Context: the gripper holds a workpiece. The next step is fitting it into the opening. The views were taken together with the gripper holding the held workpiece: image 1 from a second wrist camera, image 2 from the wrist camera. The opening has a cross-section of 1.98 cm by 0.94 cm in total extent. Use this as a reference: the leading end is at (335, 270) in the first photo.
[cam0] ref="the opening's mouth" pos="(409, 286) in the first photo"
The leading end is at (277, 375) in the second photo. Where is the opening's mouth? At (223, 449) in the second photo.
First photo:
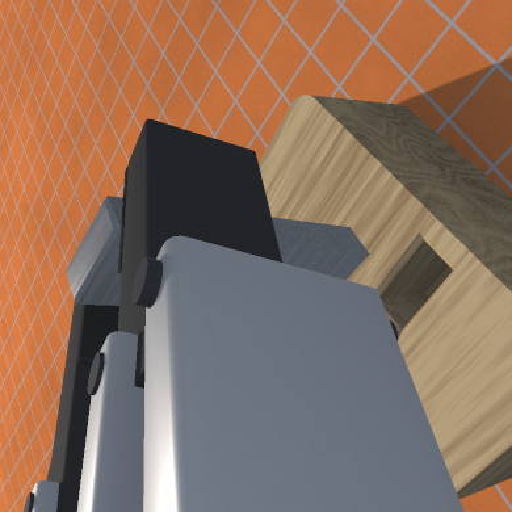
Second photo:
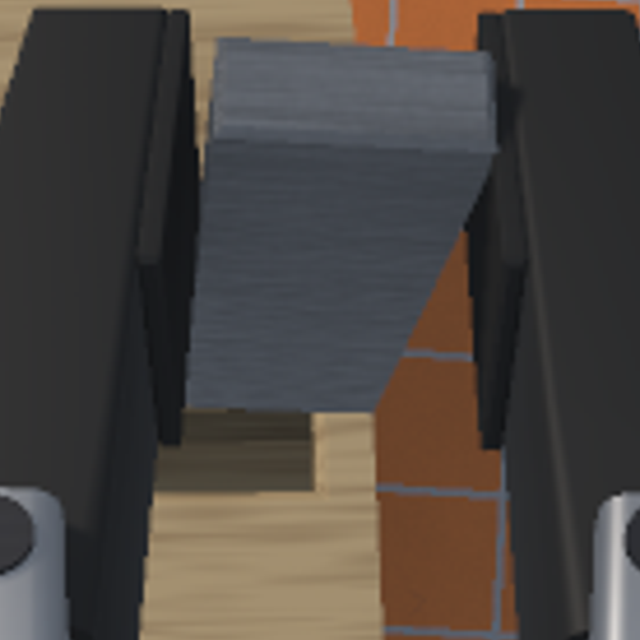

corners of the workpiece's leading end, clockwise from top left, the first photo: (352, 232), (367, 254), (319, 307), (306, 285)
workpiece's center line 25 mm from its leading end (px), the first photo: (239, 263)
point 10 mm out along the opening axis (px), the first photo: (380, 289)
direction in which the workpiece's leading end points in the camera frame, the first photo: [0.85, 0.11, 0.52]
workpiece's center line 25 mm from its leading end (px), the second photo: (305, 275)
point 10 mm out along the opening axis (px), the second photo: (220, 430)
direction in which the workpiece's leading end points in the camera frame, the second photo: [-0.11, 0.50, 0.86]
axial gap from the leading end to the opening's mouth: 27 mm
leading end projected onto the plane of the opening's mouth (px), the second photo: (276, 433)
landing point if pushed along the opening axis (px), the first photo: (419, 263)
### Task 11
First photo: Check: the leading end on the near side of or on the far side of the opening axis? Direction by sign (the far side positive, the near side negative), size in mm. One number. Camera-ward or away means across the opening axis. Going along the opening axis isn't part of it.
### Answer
-3
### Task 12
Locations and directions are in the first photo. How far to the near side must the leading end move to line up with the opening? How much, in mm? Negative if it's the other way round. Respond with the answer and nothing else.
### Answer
-3
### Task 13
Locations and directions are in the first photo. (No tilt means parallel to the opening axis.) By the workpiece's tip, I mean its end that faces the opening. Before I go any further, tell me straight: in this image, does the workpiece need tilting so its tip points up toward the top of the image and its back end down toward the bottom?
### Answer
Yes
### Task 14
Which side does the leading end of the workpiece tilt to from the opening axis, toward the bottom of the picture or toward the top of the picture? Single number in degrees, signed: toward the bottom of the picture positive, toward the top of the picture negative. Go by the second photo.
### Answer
5
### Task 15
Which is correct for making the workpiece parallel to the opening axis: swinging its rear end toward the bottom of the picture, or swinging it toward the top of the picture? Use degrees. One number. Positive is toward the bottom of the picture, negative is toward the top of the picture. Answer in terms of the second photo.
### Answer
5
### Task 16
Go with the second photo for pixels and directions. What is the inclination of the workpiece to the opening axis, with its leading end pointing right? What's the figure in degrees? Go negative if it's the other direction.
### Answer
-5
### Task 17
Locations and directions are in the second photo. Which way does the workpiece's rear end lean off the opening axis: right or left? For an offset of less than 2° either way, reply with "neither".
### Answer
right
